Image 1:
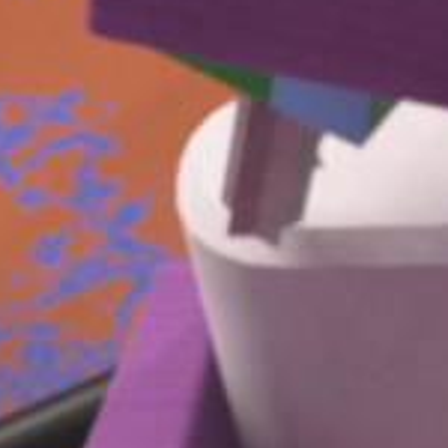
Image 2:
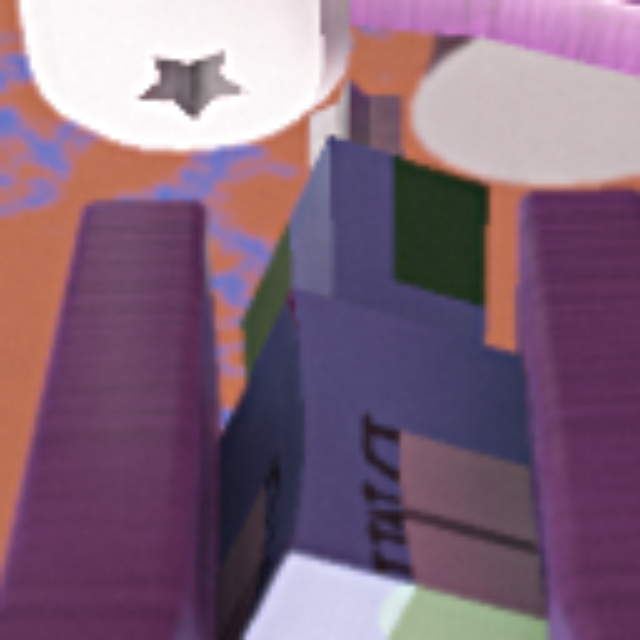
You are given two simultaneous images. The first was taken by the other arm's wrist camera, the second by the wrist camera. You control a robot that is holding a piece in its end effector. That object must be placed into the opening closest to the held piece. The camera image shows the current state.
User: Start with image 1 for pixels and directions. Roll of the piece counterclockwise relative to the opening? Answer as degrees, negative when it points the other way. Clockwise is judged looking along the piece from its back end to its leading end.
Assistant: -22

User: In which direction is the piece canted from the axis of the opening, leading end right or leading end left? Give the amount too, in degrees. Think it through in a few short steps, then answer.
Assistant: Leading end at (258, 221)
10 mm back along its center line: (282, 104)
If it were straight, that would be at (234, 107)
The difference has a component of 47.6 px right
At about 16.3 px/mm, that's 47.6 / 16.3 = 2.9 mm
Its back end leans asin(2.9 / 10) = 17° that way, so its leading end points left
Answer: Left, 17 degrees

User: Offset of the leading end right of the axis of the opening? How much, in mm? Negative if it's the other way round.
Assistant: -3.0

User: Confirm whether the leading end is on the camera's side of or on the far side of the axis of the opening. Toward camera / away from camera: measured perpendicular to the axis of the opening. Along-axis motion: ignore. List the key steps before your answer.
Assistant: Image 1: leading end at (258, 221), opening at (289, 149)
Image 2: leading end at (359, 115), opening at (191, 84)
Let g be the gap along the axis, d the offset away from image 1's camera, and s the offset to the right in image 1
s ≈ -3.0 mm
In image 1 it looks -4.4 mm out along the axis: 0.74 g + 0.67 d + 0.01 s = -4.4
In image 2 it looks 10.0 mm across the axis (right is positive): -0.97 d - 0.25 s = 10.0
Solving: g = 2.7 mm, d = -9.5 mm
Answer: Camera's side
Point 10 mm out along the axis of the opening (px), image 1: (269, 39)
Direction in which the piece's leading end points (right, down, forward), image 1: [-0.27, 0.68, 0.68]
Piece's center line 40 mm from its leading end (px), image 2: (370, 592)
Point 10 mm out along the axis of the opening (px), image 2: (199, 217)
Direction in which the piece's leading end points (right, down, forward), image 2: [-0.01, -0.65, 0.76]
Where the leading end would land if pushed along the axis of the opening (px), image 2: (355, 80)
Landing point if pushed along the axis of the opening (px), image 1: (264, 249)

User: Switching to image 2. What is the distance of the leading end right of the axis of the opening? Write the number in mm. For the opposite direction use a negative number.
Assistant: 9.9

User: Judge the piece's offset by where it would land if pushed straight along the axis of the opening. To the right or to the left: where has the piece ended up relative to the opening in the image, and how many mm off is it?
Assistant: To the right, 9.9 mm
